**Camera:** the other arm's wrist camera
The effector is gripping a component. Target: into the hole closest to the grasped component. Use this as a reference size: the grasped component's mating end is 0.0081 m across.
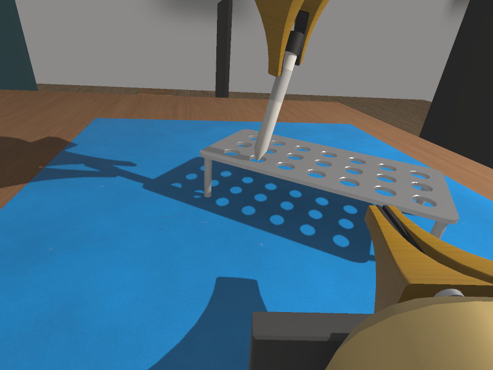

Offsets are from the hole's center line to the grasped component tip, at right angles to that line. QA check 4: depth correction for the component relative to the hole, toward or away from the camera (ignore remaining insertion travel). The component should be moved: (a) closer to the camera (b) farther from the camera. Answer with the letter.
b
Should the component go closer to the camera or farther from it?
Farther
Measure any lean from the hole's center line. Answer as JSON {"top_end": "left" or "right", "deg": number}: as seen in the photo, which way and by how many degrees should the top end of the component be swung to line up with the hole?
{"top_end": "left", "deg": 11.5}
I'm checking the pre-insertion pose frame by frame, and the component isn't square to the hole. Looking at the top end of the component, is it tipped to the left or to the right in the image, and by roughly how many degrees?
To the right, about 11.5°
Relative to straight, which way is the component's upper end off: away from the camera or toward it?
Its upper end is off away from the camera.
